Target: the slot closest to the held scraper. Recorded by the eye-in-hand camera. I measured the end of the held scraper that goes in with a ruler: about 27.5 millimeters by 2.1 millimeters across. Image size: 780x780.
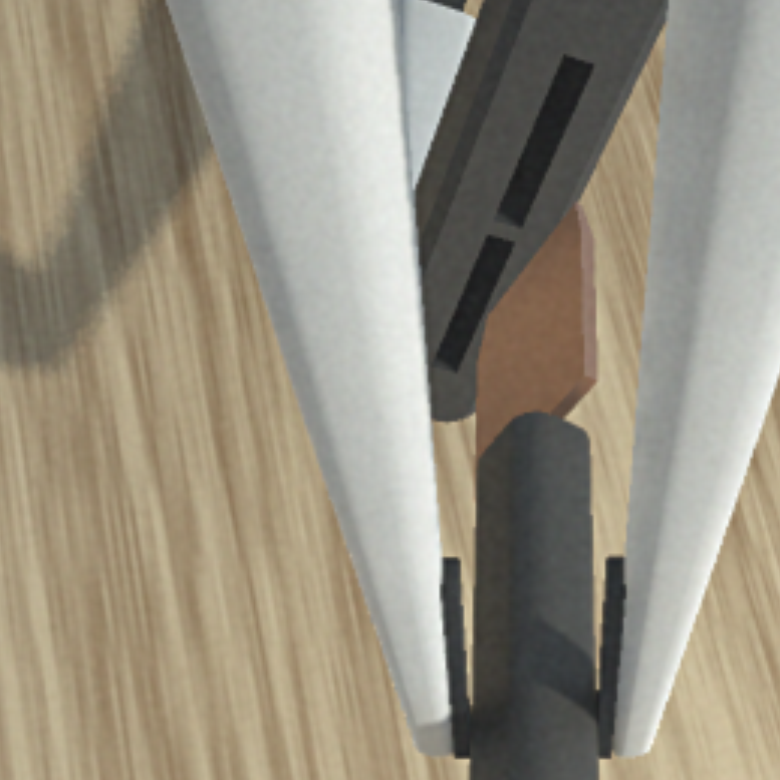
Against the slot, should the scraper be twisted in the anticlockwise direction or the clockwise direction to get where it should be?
anticlockwise
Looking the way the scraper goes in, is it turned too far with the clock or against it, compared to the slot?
With it
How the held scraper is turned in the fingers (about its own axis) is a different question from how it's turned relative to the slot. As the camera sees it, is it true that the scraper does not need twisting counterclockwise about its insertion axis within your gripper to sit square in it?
No
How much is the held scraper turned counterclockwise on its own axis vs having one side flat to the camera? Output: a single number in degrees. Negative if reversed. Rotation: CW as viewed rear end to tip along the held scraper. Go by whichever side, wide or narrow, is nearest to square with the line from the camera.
-32
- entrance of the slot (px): x=541, y=146
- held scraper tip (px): x=533, y=263
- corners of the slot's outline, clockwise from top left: x=563, y=54, x=595, y=64, x=521, y=228, x=493, y=220
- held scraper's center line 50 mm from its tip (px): x=532, y=539
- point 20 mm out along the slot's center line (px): x=541, y=239
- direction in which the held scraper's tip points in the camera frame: [0.02, -0.86, 0.51]
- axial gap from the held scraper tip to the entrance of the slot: 22.8 mm
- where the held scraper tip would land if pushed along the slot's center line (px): x=533, y=157
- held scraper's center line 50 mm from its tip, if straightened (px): x=532, y=540
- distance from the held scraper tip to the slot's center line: 2.2 mm
